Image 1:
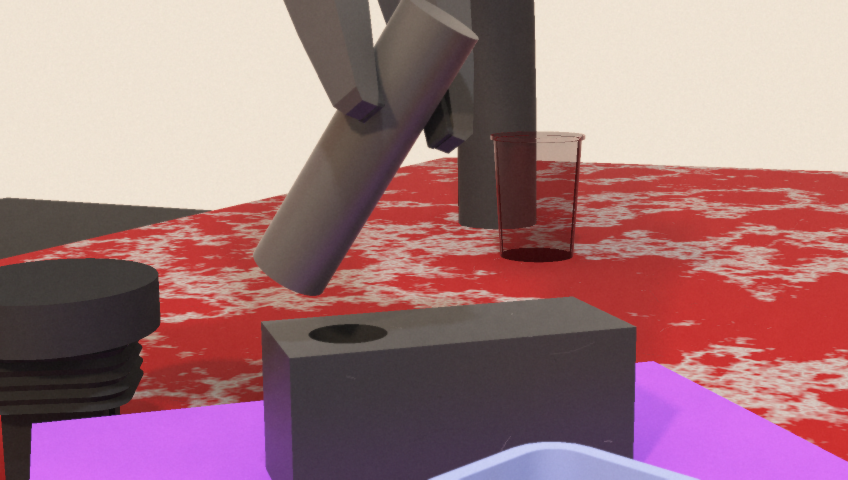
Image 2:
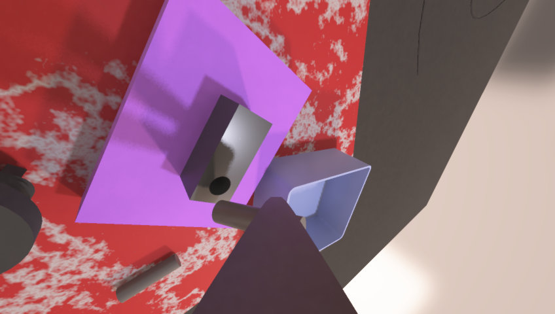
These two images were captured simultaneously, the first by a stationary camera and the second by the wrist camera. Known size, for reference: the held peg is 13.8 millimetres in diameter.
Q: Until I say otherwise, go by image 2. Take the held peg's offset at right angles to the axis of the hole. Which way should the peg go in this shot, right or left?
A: It should go right.
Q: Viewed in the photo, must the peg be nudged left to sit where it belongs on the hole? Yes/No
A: No
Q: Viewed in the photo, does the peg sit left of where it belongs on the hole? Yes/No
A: Yes
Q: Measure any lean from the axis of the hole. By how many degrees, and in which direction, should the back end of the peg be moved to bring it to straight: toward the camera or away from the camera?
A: 3°, away from the camera
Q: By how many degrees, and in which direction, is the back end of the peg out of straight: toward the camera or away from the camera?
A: 3°, toward the camera
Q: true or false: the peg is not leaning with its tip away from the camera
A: false
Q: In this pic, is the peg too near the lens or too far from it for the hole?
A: Too far
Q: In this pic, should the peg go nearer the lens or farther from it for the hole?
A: Nearer
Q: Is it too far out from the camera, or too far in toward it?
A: Too far out from the camera, 7 mm.
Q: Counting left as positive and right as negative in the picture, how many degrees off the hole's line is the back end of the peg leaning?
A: -33°
